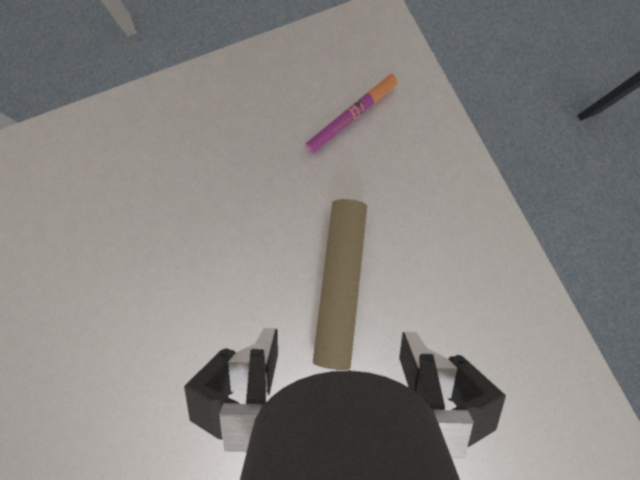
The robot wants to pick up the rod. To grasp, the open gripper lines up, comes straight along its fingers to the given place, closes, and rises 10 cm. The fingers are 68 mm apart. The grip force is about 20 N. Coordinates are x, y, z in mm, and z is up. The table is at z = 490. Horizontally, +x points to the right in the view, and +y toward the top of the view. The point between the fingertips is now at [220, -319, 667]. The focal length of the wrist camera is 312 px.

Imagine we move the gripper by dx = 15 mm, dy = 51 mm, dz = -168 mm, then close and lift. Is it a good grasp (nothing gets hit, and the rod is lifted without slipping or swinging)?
Yes.

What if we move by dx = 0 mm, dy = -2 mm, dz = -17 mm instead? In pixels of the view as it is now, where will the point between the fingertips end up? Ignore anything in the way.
[338, 343]

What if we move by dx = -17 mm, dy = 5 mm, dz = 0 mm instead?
[308, 334]

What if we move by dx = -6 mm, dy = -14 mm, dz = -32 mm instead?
[327, 358]

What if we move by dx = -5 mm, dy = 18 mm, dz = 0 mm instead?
[329, 309]

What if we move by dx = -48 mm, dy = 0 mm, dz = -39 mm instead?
[266, 334]

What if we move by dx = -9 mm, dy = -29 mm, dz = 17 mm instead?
[323, 410]

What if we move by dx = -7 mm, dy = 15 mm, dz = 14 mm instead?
[326, 316]

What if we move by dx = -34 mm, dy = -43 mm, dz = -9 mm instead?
[278, 421]
